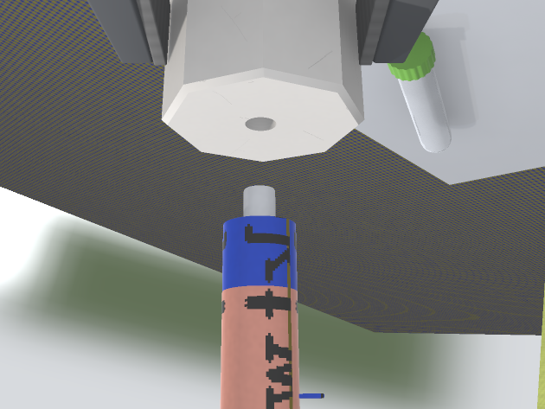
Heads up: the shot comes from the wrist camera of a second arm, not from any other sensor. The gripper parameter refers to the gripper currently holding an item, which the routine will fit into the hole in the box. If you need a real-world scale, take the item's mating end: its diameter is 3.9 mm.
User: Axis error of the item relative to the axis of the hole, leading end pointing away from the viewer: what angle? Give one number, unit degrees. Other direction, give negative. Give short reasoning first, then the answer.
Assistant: Leading end at [259, 190]
20 mm back along its center line: [260, 357]
If it were straight, that would be at [259, 356]
The difference has a component of 0.7 px away from the viewer
At about 1.04 px/mm, that's 0.7 / 1.04 = 0.7 mm
Its rear end leans asin(0.7 / 20) = 2° that way, so its leading end points toward the viewer
Answer: -2
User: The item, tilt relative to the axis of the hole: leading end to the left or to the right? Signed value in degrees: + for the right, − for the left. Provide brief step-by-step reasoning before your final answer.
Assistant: Leading end at [259, 190]
20 mm back along its center line: [260, 357]
If it were straight, that would be at [259, 356]
The difference has a component of 0.9 px to the right
At about 8.83 px/mm, that's 0.9 / 8.83 = 0.1 mm
Its rear end leans asin(0.1 / 20) = 0° that way
Answer: 0
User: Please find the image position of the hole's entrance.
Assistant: [260, 124]
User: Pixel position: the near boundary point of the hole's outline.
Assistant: [260, 117]
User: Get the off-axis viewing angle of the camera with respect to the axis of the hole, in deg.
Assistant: 64
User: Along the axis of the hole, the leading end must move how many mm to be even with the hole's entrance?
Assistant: 10.0 mm
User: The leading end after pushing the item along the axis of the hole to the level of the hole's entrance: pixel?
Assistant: [259, 117]
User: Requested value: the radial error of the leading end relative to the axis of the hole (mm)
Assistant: 1.9
